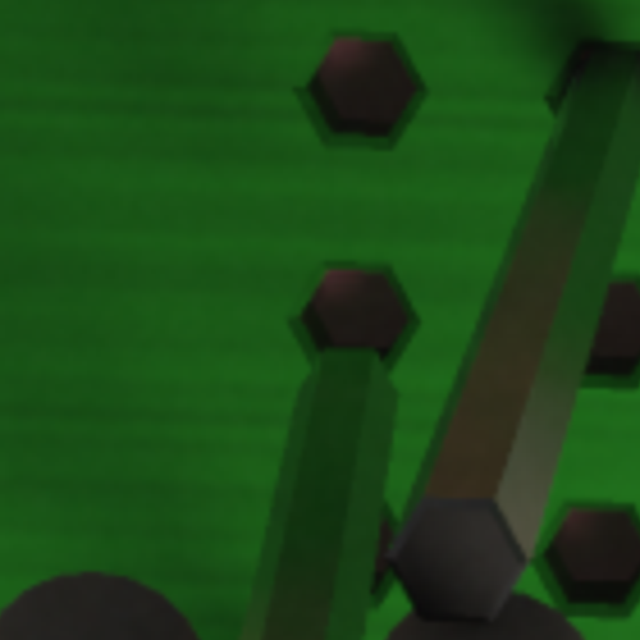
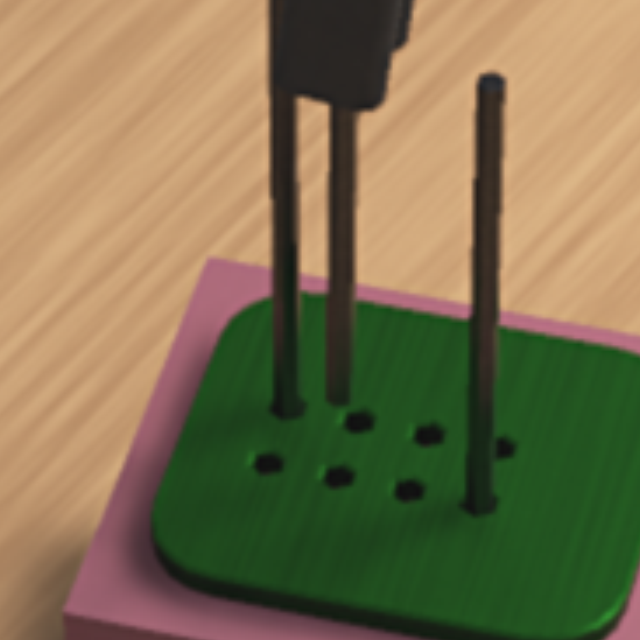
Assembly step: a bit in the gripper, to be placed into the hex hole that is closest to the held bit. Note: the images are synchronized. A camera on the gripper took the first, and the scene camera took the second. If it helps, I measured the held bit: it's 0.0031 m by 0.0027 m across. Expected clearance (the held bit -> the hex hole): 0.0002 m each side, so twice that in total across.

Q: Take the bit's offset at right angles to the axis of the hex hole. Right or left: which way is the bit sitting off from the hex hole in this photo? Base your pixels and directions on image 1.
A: right
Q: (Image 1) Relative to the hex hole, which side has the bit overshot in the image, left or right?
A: Right
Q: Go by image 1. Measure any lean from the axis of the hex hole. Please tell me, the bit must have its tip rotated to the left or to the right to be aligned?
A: To the right.
